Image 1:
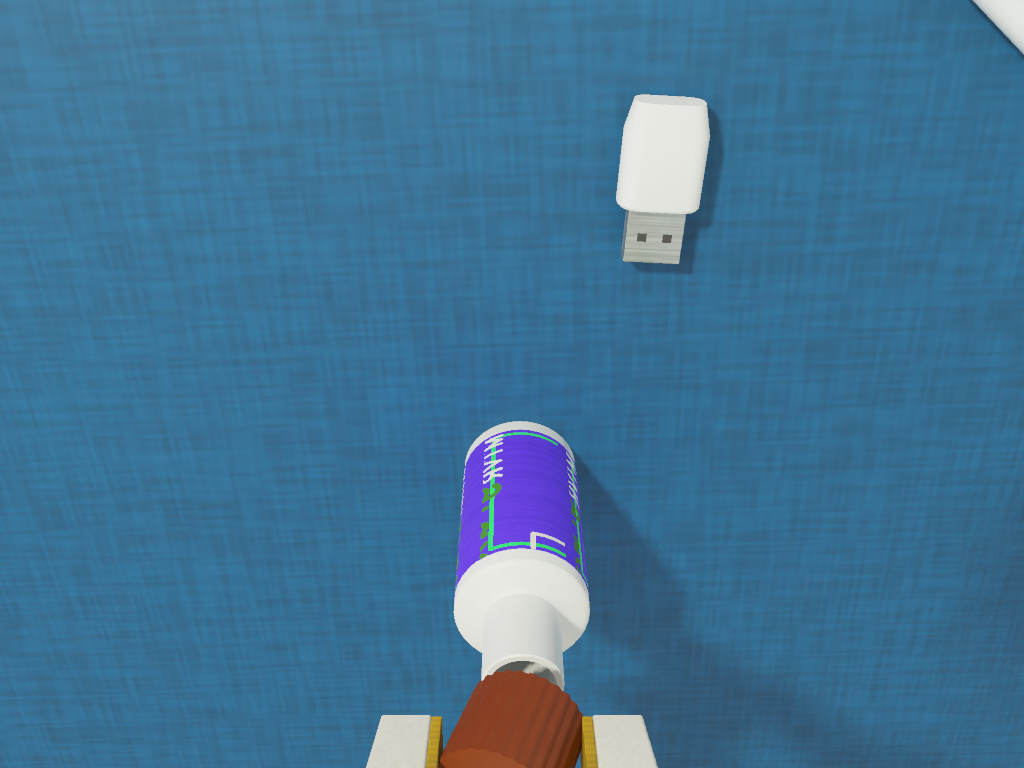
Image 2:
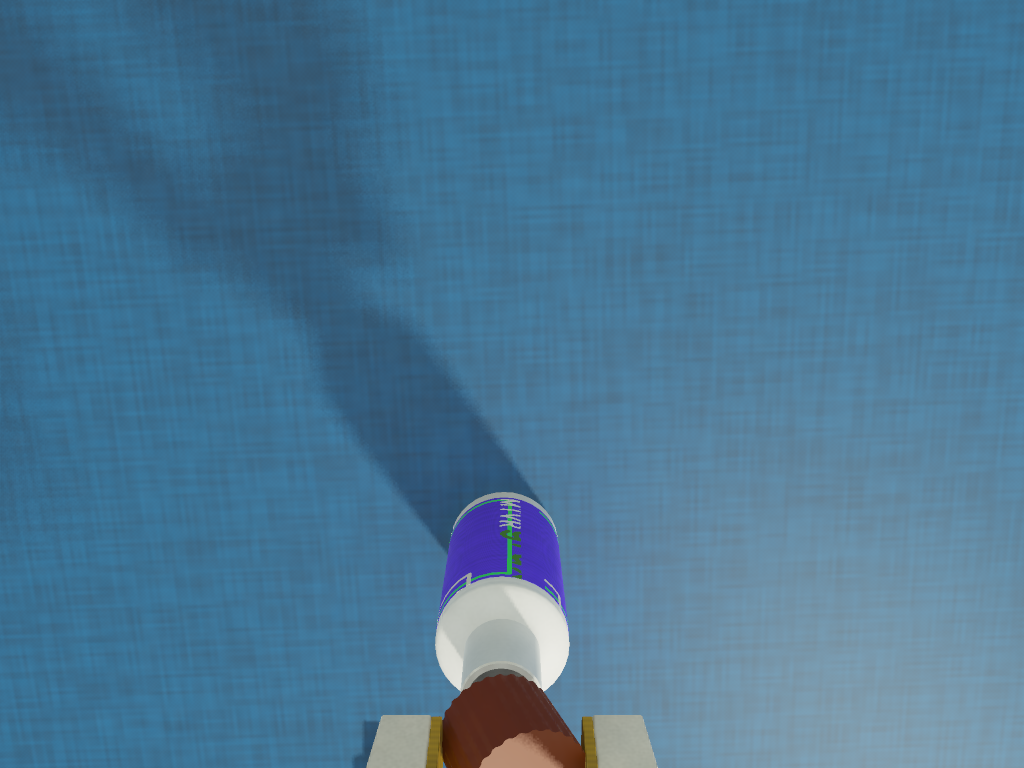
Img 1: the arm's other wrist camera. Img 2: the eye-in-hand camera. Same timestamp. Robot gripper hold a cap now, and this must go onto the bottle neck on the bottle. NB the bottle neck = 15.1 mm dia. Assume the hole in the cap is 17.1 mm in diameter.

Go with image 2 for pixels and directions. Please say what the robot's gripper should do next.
Tilt the cap's rear end 19.1° left, pivoting on its leading end. Move the cap 0.9 mm right and 0.9 mm closer to the camera. Then slide it straight on.
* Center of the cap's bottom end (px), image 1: (528, 716)
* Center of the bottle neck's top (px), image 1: (522, 685)
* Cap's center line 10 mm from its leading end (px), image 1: (509, 761)
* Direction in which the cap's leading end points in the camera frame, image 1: [0.33, -0.46, 0.83]
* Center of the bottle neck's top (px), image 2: (501, 698)
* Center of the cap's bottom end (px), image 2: (495, 728)
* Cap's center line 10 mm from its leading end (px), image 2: (514, 762)
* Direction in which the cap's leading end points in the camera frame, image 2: [-0.33, -0.23, 0.92]
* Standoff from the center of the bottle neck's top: 7.8 mm
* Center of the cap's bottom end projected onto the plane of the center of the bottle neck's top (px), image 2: (496, 703)
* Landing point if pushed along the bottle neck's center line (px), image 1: (527, 682)
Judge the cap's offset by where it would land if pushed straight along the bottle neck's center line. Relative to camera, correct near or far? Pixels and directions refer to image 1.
Far
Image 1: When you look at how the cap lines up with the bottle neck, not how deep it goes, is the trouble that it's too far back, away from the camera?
No
